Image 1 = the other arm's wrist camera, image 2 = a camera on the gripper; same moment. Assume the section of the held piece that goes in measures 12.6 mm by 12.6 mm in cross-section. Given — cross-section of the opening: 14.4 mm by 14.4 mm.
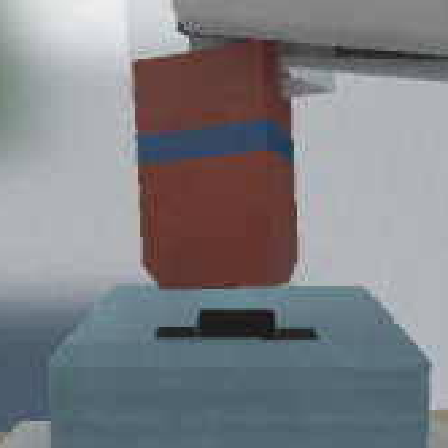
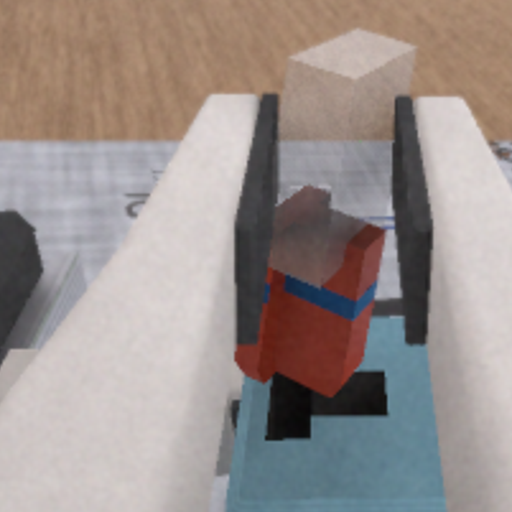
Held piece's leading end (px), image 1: (241, 286)
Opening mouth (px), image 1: (236, 322)
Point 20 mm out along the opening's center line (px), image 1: (236, 106)
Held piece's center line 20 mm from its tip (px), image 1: (231, 63)
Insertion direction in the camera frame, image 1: [0.00, 0.98, 0.17]
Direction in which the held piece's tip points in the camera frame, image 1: [0.05, 1.00, 0.04]
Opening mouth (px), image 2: (328, 393)
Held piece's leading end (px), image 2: (303, 369)
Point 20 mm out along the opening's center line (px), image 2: (331, 251)
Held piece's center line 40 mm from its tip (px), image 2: (355, 59)
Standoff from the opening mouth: 4.0 mm
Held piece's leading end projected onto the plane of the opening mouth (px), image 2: (303, 396)
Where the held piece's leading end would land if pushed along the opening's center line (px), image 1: (241, 329)

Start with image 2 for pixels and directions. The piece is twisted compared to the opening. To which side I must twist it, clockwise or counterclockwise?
Counterclockwise

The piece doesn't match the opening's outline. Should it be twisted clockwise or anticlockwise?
anticlockwise

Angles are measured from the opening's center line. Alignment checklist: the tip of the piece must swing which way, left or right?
right

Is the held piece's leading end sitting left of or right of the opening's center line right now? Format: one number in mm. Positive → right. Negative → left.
-3.1

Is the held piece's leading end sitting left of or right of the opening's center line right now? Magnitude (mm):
Left, 3.1 mm

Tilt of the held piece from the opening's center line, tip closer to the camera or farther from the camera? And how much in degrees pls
Closer, 2.7°
